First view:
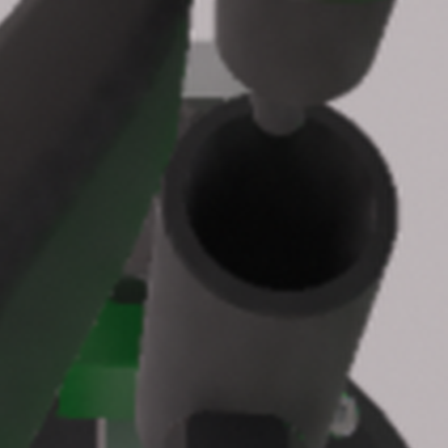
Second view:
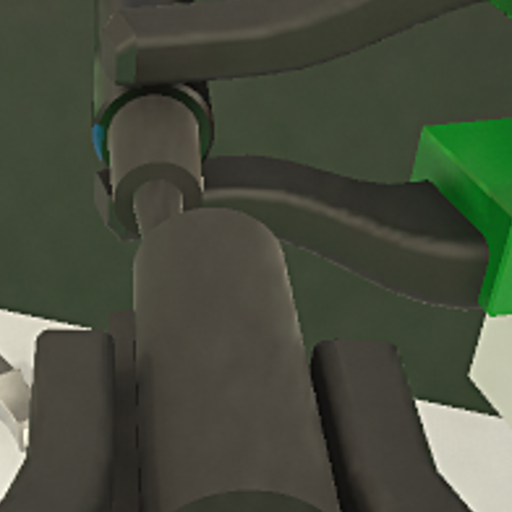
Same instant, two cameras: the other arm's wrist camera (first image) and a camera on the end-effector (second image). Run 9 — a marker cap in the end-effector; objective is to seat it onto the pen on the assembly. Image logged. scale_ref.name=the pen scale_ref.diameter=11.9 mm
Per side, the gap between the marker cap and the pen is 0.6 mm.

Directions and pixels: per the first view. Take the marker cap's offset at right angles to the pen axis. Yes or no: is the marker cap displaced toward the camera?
Yes

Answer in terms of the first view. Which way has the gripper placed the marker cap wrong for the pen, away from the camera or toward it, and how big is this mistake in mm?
Toward the camera, 4.8 mm.

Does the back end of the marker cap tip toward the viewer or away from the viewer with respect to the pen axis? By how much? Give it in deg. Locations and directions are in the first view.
0 degrees

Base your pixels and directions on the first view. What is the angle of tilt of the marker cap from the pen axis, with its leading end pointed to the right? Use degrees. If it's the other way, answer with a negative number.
0
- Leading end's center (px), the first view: (279, 198)
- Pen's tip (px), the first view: (278, 110)
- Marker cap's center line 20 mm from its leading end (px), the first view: (254, 309)
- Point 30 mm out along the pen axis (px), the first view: (242, 281)
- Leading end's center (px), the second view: (207, 270)
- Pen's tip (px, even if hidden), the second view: (161, 251)
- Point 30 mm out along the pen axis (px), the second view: (173, 431)
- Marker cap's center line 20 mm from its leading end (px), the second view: (222, 386)
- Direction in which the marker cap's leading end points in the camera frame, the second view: [0.07, -0.57, 0.82]
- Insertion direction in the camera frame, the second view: [0.07, -0.57, 0.82]
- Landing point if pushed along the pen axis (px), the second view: (206, 255)
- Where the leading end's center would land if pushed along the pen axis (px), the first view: (284, 179)

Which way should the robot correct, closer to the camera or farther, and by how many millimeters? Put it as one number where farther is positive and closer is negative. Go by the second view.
-1.1 mm

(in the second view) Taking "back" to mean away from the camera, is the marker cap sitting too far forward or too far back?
too far back
